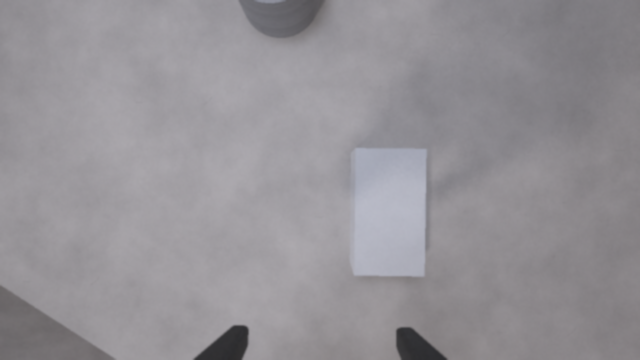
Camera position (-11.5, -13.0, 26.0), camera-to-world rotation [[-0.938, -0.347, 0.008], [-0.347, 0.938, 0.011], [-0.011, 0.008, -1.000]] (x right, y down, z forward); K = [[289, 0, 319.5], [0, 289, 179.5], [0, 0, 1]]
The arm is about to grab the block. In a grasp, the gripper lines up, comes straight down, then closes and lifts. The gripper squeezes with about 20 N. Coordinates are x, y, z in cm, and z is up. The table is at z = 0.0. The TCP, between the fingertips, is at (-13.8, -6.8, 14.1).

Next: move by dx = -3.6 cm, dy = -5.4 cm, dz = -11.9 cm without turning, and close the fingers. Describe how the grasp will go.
It's held firmly, and lifts cleanly.

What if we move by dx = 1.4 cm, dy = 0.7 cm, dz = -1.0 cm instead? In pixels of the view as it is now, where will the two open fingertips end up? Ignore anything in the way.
(218, 328) and (354, 329)

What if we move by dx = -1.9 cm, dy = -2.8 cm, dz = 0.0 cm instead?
(313, 289) and (461, 291)

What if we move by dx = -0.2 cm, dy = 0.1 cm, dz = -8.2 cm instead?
(281, 274) and (368, 275)

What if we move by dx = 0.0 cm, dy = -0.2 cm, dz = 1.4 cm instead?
(240, 351) and (407, 353)

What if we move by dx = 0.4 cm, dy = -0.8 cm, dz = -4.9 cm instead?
(267, 275) and (372, 276)

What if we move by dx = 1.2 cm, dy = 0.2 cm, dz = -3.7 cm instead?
(245, 294) and (357, 295)

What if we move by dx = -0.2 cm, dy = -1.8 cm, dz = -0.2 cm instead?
(268, 294) and (413, 295)
